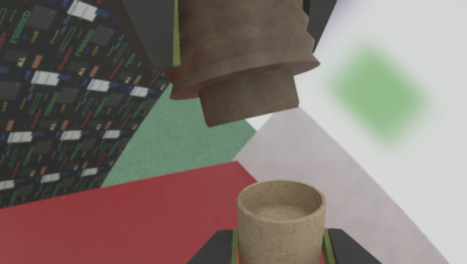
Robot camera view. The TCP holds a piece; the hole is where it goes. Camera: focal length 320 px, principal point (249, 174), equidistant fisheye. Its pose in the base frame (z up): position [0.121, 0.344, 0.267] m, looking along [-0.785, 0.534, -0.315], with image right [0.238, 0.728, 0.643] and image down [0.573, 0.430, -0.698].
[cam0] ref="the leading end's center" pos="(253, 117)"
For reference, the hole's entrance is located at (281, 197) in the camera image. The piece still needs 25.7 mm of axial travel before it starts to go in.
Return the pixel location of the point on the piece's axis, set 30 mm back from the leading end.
(226, 4)
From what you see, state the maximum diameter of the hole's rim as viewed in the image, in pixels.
81 px
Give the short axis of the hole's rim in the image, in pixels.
38 px
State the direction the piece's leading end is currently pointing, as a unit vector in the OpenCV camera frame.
[0.22, 0.96, 0.17]
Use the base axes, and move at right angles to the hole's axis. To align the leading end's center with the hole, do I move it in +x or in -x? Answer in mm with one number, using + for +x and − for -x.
-4
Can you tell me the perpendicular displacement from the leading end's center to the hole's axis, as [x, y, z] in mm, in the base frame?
[-4.0, 7.5, 5.1]
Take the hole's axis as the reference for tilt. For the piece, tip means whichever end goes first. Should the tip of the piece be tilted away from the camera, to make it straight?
Yes
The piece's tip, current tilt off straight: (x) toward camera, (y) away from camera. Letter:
x
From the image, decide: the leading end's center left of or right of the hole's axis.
Left
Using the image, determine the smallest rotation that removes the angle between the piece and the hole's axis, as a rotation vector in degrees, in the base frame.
[-8, 13, 9]
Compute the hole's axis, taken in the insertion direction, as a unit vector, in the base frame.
[0.21, 0.63, -0.75]
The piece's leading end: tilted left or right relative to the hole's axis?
Right
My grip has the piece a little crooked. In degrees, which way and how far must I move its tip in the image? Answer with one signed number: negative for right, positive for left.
12°
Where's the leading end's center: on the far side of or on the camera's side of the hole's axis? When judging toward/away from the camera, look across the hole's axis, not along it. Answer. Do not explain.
Camera's side
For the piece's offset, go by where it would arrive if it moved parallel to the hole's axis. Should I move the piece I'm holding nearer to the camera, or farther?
I should move it farther.
